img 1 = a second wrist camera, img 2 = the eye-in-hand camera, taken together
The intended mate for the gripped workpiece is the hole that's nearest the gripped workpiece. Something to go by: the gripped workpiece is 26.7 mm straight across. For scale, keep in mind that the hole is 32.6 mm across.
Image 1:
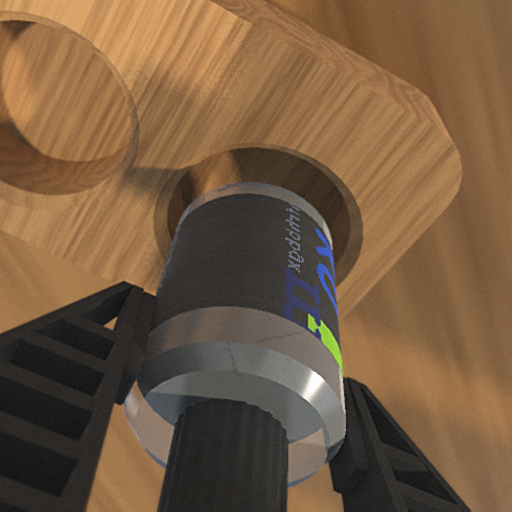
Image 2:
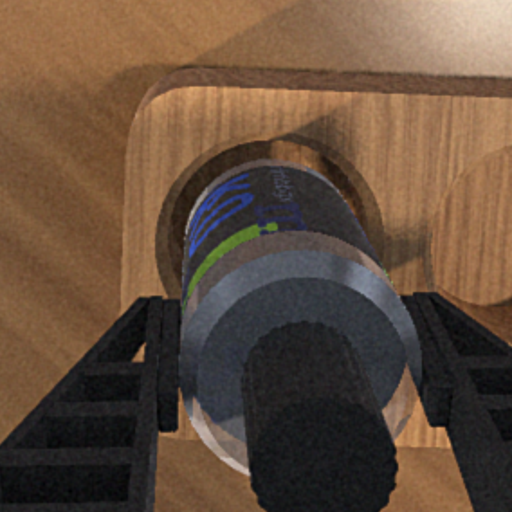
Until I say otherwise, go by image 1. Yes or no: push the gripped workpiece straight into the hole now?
Yes. It's lined up and straight, so guide it straight in.
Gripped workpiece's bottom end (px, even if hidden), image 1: (253, 239)
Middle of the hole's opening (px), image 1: (256, 234)
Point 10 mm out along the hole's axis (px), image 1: (252, 275)
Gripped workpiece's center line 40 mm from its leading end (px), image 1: (225, 483)
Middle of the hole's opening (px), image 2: (270, 244)
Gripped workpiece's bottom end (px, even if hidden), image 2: (269, 238)
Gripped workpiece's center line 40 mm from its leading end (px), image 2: (311, 414)
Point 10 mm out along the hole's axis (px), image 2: (277, 276)
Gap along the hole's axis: 0.2 mm
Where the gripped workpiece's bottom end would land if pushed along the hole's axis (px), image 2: (269, 237)
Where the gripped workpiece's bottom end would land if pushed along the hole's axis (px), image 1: (253, 238)
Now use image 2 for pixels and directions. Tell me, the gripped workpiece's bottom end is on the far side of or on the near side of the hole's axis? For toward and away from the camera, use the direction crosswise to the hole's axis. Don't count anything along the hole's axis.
Near side
